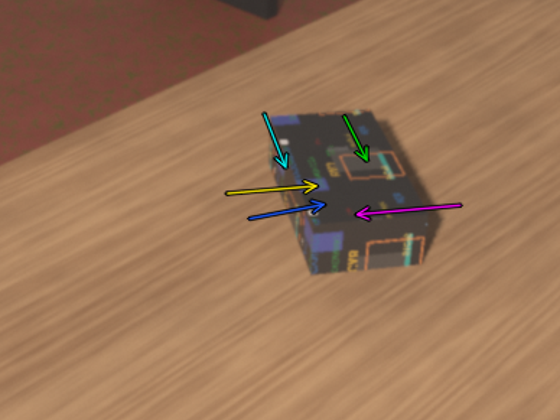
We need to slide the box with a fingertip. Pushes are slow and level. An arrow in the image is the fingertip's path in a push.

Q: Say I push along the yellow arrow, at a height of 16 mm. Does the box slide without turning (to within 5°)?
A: Yes
